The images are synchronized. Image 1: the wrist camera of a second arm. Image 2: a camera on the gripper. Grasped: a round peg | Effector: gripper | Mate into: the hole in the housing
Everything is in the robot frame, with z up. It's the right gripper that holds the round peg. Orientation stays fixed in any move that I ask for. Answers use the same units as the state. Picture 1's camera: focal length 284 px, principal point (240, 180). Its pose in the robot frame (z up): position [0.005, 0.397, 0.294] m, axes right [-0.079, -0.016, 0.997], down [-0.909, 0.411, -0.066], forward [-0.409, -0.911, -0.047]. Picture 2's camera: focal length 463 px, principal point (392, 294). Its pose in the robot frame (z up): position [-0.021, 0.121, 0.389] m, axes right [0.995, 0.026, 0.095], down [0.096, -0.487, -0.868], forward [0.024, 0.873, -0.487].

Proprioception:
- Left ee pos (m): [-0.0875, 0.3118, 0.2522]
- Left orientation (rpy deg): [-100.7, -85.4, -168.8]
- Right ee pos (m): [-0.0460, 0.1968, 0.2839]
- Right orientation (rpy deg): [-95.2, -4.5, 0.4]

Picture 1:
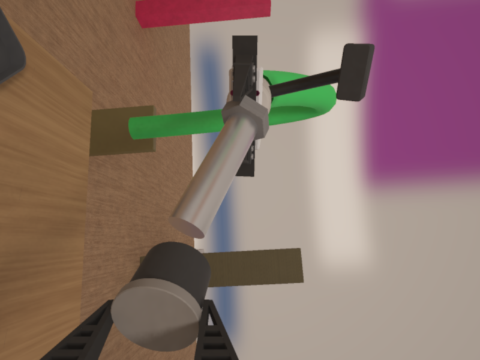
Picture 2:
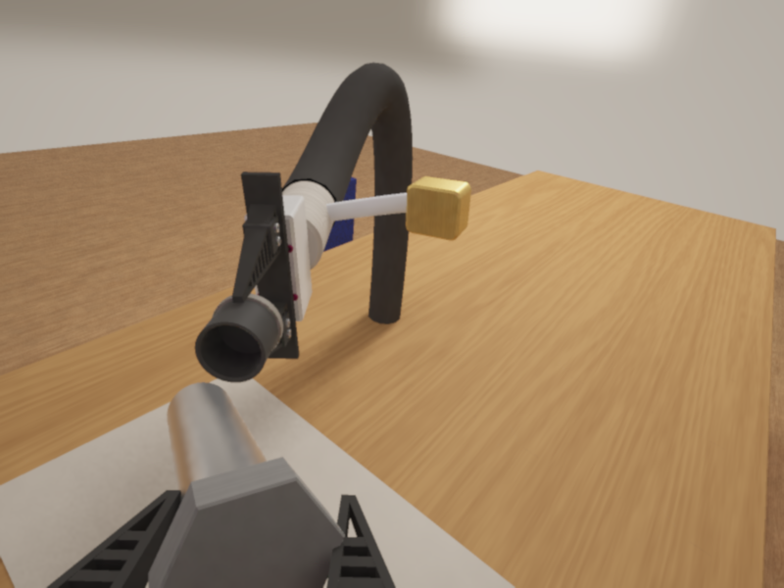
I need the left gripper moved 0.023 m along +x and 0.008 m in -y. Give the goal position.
[-0.0645, 0.3038, 0.2522]

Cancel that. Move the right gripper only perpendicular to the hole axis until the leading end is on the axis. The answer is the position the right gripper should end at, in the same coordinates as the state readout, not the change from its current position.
[-0.0457, 0.1973, 0.2897]
